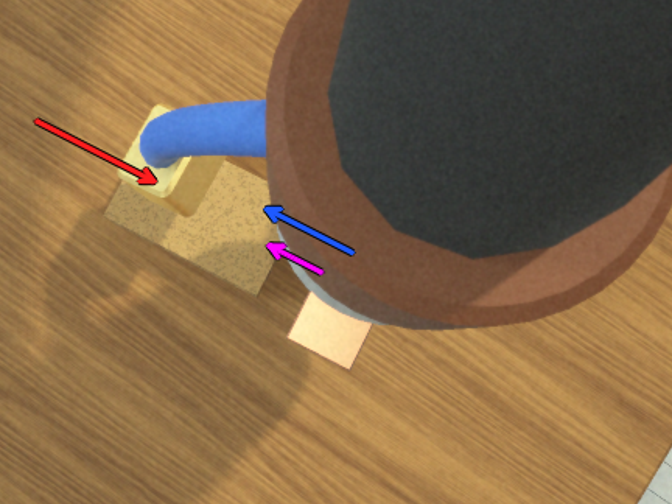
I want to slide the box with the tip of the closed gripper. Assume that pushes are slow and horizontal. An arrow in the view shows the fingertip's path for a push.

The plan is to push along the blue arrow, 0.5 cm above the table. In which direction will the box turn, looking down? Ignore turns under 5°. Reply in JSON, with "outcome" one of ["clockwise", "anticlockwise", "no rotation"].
{"outcome": "anticlockwise"}
